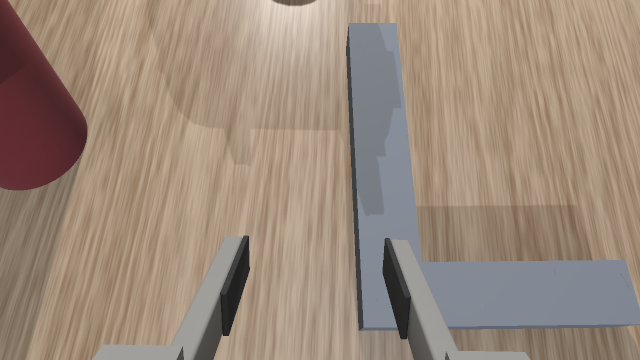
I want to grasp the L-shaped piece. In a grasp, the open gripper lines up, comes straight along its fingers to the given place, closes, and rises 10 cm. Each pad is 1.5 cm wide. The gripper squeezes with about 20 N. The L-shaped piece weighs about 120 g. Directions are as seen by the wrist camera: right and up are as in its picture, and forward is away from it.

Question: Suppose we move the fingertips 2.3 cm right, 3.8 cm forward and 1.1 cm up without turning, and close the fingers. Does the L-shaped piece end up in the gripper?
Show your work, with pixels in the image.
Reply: Open fingertips: [313, 215] and [421, 217]
Their height above the table: 1.3 cm
Way in: clear.
The fingers overlap it by 1.6 cm from their tips.
Width at the pads: 2.6 cm
Once gripped, the pads press on it head-on.
Weight: about 120 g
Center of mass: [425, 206]
The pads can hold that.
Answer: Yes.

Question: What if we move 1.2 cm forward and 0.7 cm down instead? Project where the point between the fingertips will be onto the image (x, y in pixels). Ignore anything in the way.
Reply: [316, 265]

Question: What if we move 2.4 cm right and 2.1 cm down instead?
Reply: [380, 311]
